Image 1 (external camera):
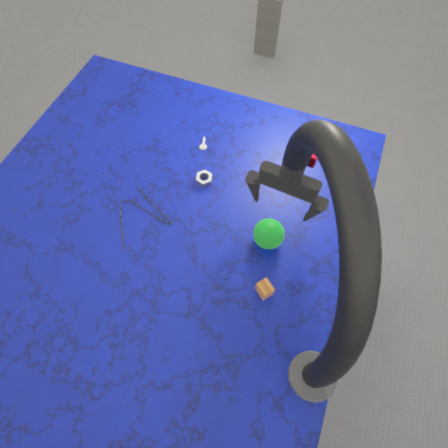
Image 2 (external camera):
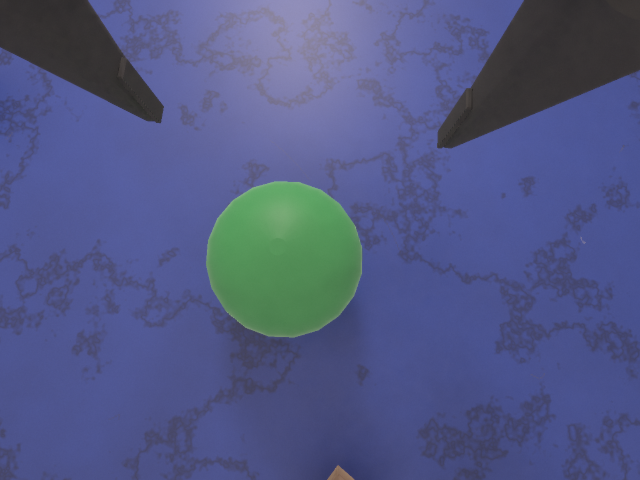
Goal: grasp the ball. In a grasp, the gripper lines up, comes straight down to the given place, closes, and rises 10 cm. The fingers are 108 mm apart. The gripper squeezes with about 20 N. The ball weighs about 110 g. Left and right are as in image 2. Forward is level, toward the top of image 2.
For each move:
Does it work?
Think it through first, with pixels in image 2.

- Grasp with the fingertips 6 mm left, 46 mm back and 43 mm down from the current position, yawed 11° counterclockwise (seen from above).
Open fingertips: (177, 269) and (400, 246)
Their height above the table: 27 mm
Way in: clear.
The fingers overlap it by 43 mm from their tips.
Width at the pads: 70 mm
Once gripped, the pads press on it head-on.
Weight: about 110 g
Center of mass: (285, 258), 1 mm horizontally from the middle of where it's gripped
The pads can hold that.
Answer: Yes
